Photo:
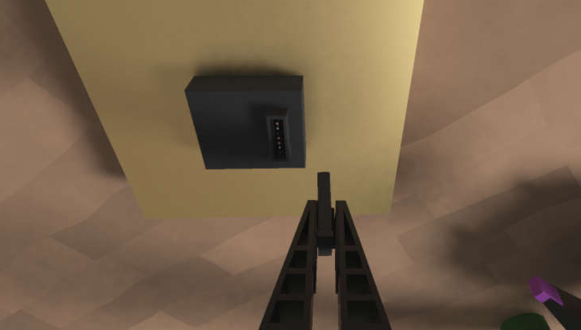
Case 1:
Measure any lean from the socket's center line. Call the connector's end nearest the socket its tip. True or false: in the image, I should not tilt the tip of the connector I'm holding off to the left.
True
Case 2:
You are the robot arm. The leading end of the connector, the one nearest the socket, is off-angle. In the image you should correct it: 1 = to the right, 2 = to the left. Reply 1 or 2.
1
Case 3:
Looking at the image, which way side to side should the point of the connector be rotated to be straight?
Right
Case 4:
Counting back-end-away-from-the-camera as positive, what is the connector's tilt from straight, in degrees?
18 degrees
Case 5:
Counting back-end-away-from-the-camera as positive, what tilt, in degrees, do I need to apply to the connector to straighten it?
-18 degrees
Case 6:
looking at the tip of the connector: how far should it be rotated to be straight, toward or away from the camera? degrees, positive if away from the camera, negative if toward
+18°
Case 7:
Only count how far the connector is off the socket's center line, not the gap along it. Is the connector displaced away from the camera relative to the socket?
Yes
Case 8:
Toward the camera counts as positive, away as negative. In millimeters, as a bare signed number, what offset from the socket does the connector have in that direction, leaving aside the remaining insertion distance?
-12.1
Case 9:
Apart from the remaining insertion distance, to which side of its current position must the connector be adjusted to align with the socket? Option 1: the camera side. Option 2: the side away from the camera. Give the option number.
1
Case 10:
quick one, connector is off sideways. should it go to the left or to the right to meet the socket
to the left
